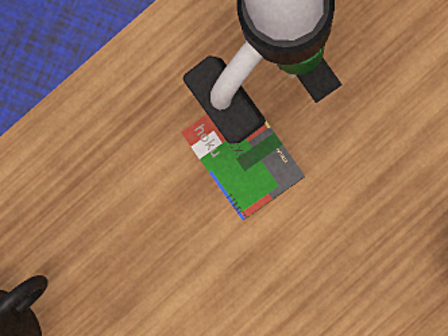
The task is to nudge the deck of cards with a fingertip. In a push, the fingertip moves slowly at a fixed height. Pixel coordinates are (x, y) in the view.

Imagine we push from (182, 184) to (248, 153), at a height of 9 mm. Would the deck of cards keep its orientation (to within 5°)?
Yes

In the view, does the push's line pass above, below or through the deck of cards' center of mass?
Through it

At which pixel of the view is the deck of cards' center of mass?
(243, 154)

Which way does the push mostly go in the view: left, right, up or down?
right
